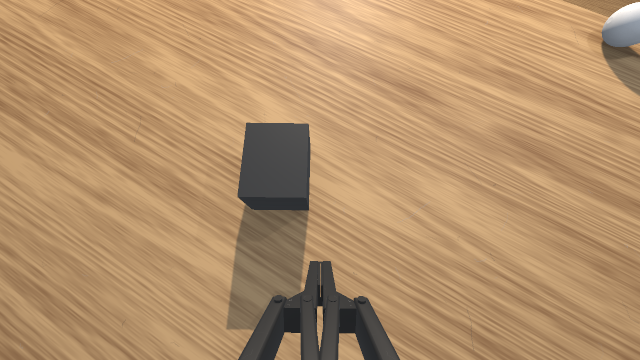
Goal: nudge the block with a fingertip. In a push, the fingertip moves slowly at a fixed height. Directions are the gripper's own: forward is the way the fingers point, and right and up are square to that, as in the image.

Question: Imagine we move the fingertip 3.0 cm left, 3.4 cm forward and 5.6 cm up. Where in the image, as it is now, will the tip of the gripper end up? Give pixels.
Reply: (282, 180)

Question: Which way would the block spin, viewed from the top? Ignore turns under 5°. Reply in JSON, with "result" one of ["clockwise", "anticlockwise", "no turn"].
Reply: {"result": "no turn"}

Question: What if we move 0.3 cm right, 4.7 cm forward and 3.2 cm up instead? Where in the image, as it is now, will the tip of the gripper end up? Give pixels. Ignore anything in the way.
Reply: (324, 204)

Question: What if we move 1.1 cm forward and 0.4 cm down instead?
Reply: (320, 267)

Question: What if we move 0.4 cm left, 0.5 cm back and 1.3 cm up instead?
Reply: (314, 258)
